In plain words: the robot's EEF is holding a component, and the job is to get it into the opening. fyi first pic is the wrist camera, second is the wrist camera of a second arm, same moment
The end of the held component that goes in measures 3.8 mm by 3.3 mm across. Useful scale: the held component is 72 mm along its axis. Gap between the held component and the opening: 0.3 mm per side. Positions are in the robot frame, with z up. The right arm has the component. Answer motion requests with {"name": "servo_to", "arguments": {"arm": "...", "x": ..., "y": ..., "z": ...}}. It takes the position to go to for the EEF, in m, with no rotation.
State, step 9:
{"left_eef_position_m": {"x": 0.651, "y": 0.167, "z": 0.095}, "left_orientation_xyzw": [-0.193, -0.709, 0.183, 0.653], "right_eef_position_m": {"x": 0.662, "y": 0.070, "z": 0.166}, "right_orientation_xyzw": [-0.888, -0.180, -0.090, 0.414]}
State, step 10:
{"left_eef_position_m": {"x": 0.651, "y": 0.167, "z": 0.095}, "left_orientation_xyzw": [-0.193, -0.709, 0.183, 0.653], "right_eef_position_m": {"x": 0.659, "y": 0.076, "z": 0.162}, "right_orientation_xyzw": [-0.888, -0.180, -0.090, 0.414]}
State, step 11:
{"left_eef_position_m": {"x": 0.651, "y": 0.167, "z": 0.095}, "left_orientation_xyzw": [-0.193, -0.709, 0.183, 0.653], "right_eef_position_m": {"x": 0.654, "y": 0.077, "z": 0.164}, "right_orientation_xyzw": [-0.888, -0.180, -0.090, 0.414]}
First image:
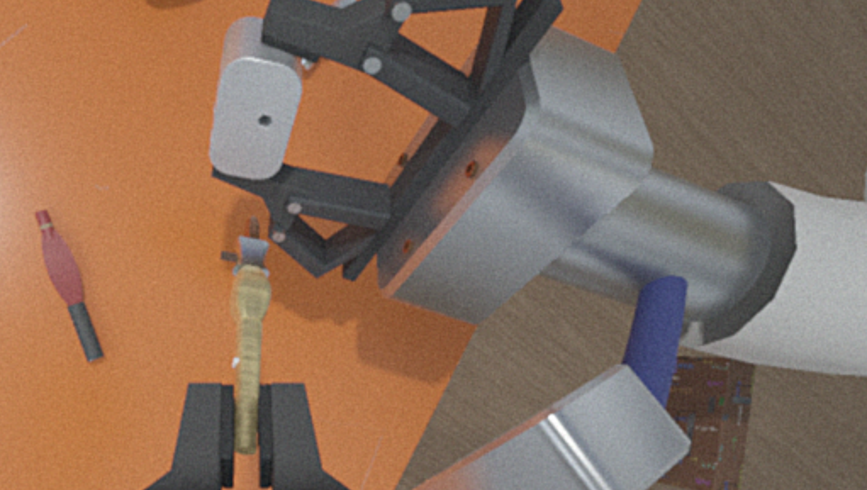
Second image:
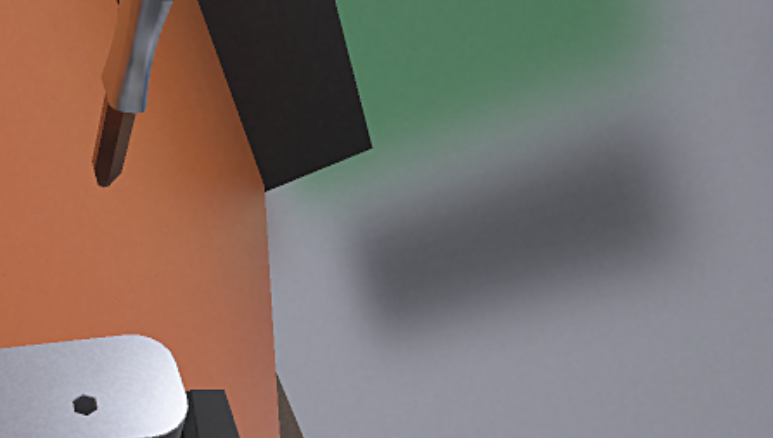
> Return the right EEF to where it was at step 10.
{"name": "servo_to", "arguments": {"arm": "right", "x": 0.659, "y": 0.076, "z": 0.162}}
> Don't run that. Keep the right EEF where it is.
{"name": "servo_to", "arguments": {"arm": "right", "x": 0.654, "y": 0.077, "z": 0.164}}
